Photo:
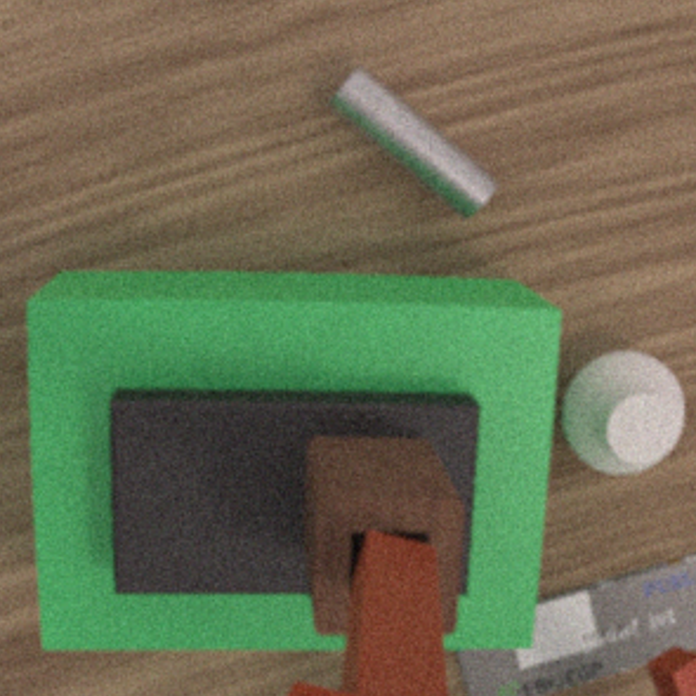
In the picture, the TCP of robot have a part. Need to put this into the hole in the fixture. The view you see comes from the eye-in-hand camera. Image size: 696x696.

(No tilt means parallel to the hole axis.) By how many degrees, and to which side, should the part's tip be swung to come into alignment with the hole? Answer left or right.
6 degrees, left
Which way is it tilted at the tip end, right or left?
right
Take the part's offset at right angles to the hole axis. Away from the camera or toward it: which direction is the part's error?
Toward the camera.
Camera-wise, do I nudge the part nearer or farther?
farther
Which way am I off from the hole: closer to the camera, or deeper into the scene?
Closer to the camera.
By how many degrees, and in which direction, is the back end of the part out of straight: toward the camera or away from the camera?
2°, toward the camera
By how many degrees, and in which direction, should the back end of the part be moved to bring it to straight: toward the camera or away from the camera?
2°, away from the camera
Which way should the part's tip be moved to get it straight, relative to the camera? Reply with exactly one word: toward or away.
toward
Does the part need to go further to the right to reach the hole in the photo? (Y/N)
N
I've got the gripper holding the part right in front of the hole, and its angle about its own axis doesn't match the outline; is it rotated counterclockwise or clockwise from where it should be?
It's rotated 13° clockwise from where it should be.
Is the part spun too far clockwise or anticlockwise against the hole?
clockwise
